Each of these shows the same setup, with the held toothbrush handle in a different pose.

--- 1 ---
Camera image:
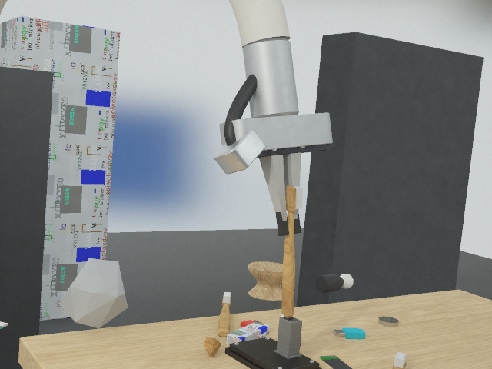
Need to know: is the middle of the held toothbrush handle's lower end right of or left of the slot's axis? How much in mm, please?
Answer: Left, 3.7 mm

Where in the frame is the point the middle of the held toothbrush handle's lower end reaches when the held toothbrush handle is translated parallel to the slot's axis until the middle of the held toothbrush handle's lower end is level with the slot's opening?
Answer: [287, 317]

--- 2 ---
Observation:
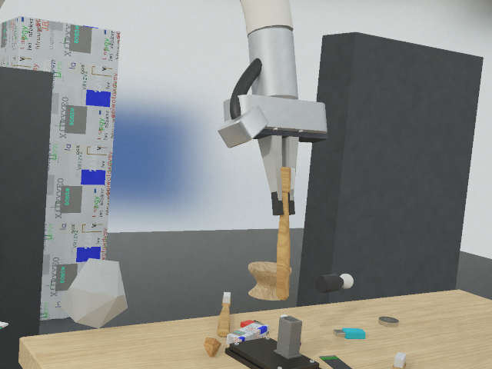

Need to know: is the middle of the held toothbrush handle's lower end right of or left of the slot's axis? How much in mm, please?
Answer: Left, 10.9 mm

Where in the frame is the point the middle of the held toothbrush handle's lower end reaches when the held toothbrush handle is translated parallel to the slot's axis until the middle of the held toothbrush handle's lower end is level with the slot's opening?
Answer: [280, 314]

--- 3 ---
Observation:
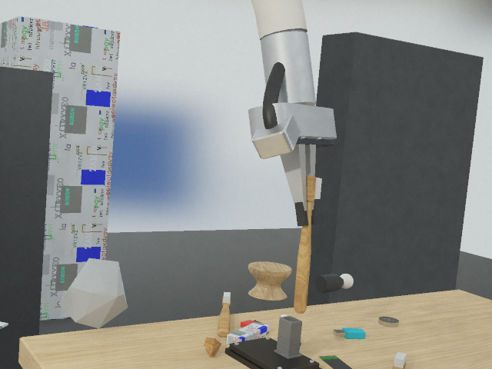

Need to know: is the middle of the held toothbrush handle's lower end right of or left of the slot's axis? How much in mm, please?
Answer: Right, 8.2 mm

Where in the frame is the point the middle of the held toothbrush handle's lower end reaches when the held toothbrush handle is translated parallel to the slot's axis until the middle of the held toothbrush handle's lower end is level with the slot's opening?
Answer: [298, 322]

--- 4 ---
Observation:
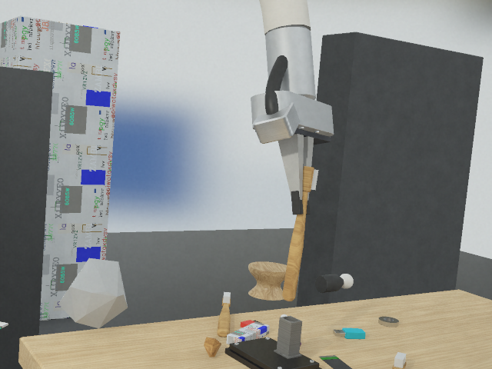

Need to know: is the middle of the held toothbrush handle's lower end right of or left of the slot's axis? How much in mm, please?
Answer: Left, 4.8 mm

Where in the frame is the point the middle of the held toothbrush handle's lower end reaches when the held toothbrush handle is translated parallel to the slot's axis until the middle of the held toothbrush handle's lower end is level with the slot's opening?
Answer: [286, 318]

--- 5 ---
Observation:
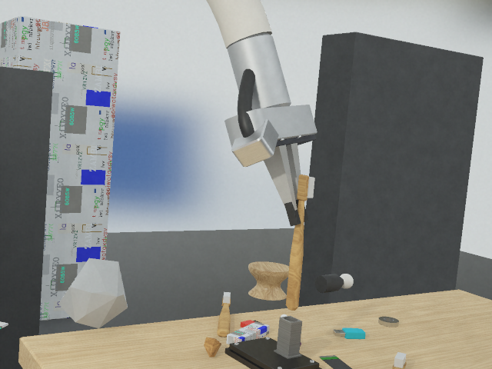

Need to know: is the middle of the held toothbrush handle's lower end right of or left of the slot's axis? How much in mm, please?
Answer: Left, 0.1 mm

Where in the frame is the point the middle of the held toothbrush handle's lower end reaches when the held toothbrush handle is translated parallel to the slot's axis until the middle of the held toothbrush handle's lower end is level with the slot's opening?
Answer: [290, 319]

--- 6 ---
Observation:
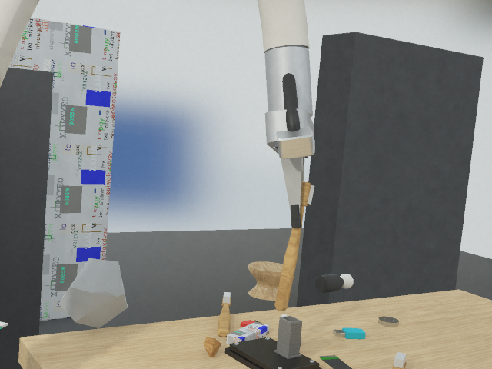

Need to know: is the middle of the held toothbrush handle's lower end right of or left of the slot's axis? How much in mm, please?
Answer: Left, 12.1 mm

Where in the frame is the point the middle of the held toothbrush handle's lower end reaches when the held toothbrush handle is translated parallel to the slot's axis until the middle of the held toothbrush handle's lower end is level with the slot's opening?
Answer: [279, 312]

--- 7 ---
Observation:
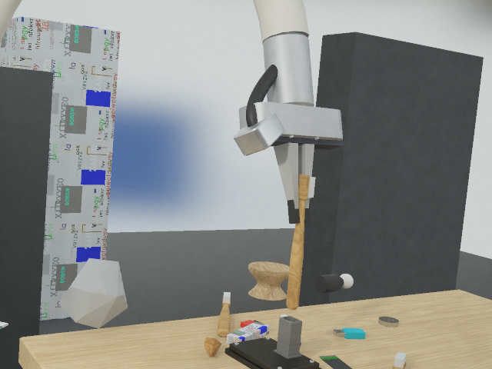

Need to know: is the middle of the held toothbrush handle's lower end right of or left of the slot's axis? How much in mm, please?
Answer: 0.0 mm

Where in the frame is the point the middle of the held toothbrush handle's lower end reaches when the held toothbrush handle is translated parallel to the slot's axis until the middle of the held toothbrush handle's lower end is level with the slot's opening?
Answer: [290, 319]
